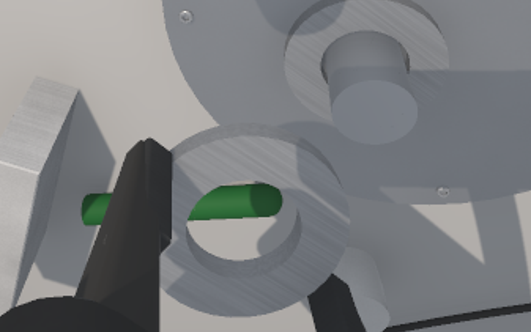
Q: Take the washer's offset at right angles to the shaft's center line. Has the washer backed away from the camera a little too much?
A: Yes
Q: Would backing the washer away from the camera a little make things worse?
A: Yes
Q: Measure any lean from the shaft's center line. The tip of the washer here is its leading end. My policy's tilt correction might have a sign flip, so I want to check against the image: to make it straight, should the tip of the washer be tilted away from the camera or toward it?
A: The tip should be tilted toward the camera.
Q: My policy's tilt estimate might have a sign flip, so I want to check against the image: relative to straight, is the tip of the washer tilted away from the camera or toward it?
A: The tip is tilted away from the camera.
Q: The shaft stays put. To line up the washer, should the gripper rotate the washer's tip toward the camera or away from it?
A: Rotate the tip 11° toward the camera.
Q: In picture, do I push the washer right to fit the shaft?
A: Yes
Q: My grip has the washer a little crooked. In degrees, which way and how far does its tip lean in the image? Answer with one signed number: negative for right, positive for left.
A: 11°
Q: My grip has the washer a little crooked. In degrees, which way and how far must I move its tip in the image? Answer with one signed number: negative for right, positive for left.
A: -11°
